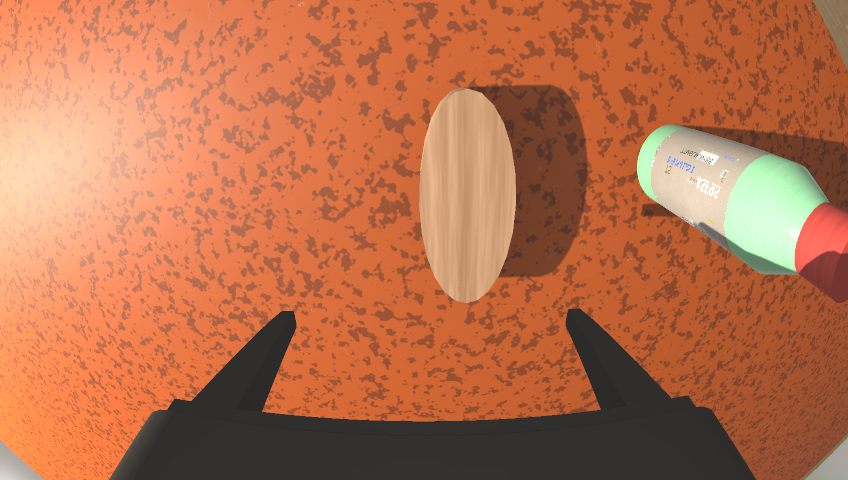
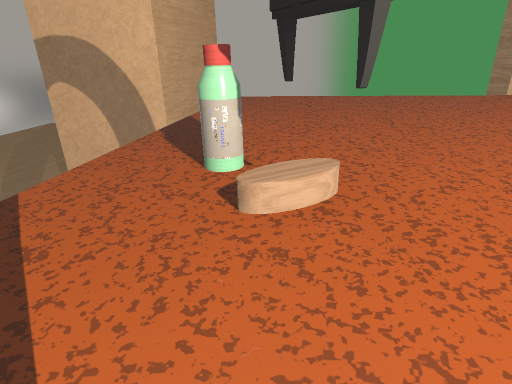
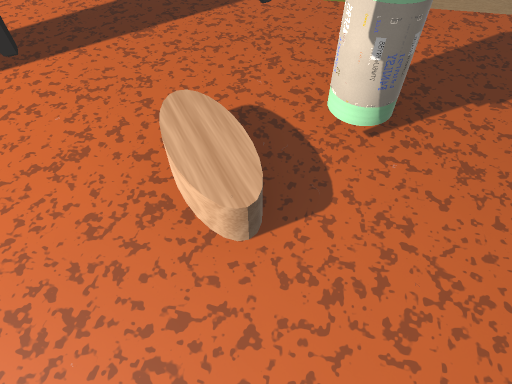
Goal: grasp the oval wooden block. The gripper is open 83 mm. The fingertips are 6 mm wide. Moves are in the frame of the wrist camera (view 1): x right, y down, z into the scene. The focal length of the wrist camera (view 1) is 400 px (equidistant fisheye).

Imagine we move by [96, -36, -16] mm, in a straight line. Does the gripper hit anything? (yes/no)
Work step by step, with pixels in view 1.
Path of the gripper's tip: [431, 320] to [733, 201]
Height above the table: 96 mm to 96 mm
After 76 mm, a finger hits the bottle at [836, 269].
Answer: yes
